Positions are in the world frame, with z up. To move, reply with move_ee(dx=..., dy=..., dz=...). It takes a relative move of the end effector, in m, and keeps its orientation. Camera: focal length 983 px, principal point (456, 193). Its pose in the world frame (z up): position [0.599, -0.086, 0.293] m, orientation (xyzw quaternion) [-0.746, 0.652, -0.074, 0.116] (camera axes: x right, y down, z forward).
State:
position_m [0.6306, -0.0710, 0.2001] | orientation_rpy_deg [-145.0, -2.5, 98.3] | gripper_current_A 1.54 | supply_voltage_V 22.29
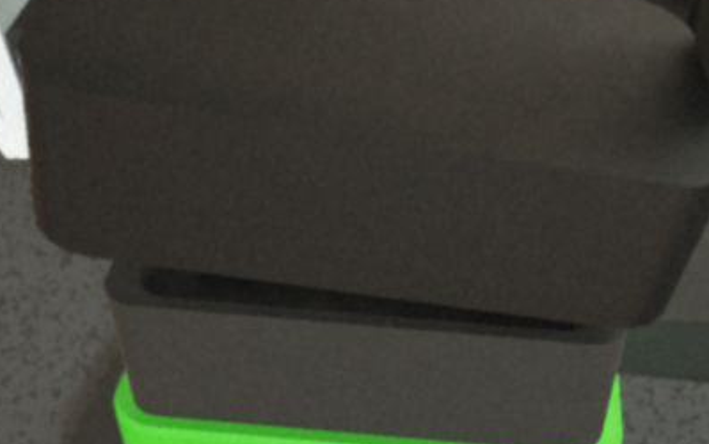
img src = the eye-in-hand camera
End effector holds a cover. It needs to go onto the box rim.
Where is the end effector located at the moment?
[0.6306, -0.0710, 0.2001]

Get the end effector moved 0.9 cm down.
move_ee(dx=0.0000, dy=0.0000, dz=-0.0090)

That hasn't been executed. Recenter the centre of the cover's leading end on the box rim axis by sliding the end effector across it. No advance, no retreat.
move_ee(dx=0.0026, dy=0.0002, dz=-0.0019)
